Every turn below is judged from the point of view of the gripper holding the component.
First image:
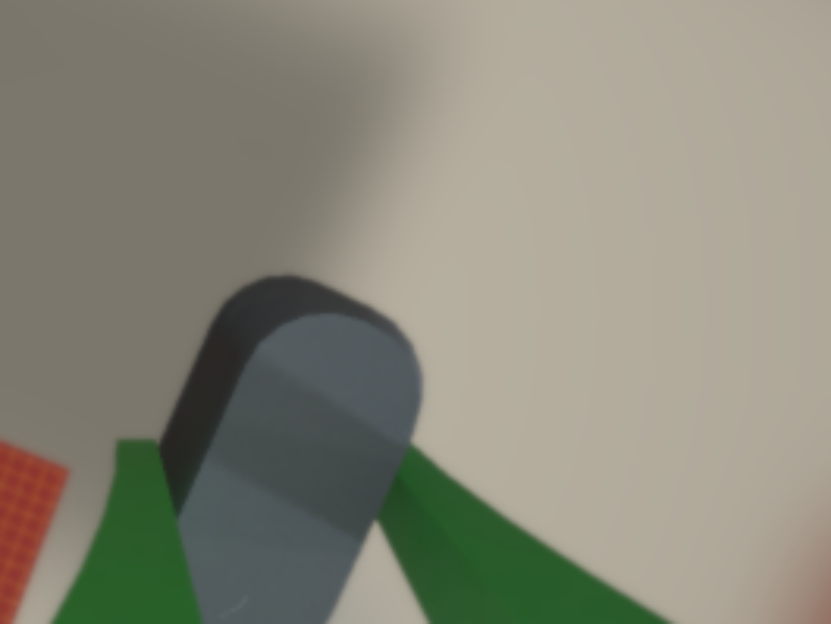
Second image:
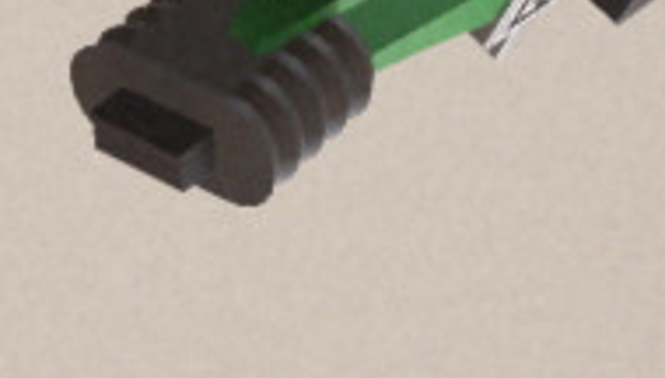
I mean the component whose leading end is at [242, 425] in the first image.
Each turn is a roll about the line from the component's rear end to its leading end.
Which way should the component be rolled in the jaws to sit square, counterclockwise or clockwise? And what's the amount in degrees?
Counterclockwise, 22.9°

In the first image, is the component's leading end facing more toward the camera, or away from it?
Away
